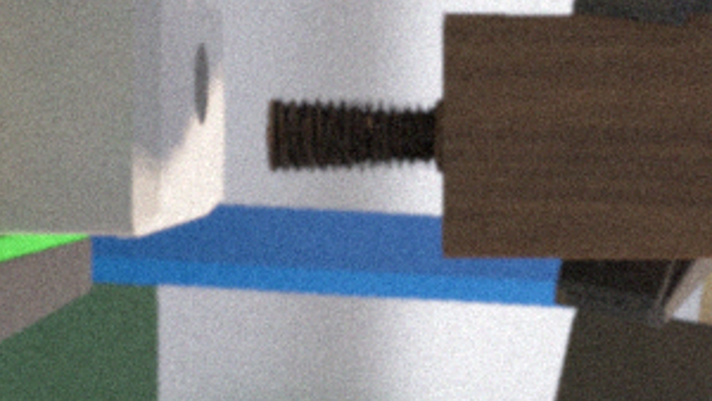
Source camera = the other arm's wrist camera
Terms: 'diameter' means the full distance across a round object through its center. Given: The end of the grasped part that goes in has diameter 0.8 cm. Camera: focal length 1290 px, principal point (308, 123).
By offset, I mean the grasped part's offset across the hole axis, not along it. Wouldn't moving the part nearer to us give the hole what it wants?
No

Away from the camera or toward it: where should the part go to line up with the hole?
Away from it

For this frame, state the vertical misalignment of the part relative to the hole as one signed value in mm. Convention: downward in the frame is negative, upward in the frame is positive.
-5 mm
